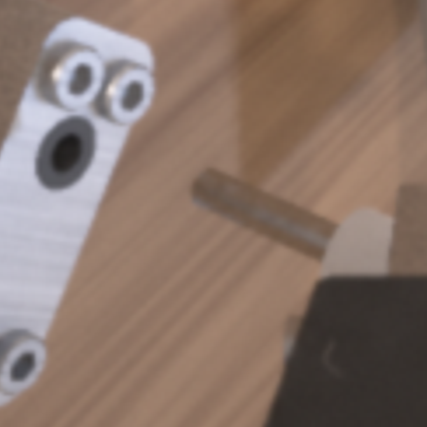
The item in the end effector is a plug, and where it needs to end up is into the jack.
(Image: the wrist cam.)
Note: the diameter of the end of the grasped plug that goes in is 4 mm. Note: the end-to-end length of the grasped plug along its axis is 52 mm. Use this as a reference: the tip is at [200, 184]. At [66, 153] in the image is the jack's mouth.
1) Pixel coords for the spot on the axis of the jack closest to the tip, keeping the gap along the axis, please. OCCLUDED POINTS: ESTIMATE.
[190, 211]

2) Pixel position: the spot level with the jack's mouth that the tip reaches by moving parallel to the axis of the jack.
[76, 128]

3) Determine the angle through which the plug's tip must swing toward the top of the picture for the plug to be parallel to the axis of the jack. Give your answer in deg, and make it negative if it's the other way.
0

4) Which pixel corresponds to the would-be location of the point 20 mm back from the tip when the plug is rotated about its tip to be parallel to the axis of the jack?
[367, 261]

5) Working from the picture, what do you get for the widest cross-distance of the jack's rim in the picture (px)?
43 px

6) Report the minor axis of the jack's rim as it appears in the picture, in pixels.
28 px

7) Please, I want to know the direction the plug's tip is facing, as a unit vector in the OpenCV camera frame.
[-0.87, -0.36, 0.34]

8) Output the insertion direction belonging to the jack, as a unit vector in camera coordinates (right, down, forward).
[-0.87, -0.36, 0.35]
